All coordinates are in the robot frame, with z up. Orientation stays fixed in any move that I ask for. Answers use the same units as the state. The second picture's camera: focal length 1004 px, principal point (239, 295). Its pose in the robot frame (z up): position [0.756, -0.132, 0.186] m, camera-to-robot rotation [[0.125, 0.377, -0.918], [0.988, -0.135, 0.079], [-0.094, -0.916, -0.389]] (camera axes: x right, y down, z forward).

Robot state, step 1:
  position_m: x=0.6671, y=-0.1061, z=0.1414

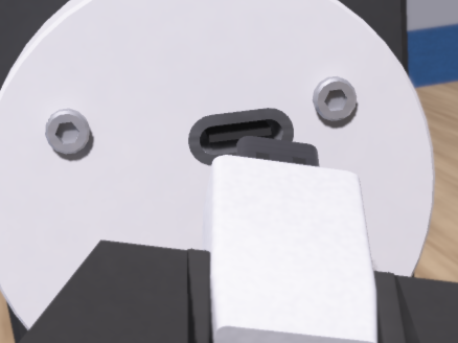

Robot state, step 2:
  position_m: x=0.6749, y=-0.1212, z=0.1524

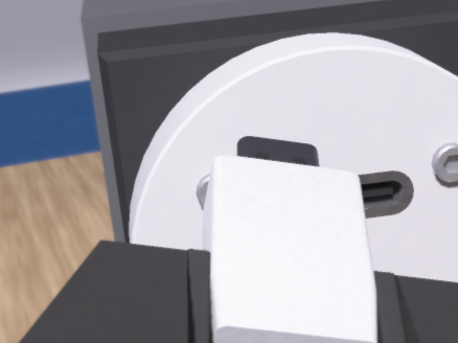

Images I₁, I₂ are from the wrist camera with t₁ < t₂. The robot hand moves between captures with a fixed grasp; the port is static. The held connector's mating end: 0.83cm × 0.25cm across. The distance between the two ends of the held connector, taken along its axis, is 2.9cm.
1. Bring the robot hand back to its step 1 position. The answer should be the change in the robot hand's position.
x=-0.0078, y=0.0151, z=-0.0110
